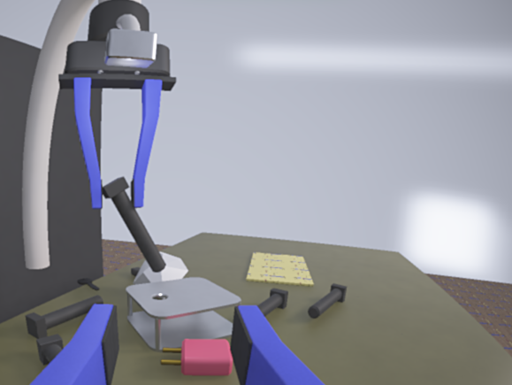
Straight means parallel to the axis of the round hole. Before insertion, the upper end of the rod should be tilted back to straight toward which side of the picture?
Right
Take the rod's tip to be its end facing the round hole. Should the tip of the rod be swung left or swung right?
It should be swung left.
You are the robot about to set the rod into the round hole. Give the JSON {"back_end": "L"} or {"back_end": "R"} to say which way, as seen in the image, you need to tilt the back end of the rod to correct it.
{"back_end": "R"}
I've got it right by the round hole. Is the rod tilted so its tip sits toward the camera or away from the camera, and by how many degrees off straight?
Tip away from the camera, 8.2°
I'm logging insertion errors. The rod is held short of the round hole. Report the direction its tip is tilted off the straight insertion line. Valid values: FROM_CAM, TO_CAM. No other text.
FROM_CAM
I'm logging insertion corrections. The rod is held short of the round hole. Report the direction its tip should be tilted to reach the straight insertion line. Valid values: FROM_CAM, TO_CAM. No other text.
TO_CAM
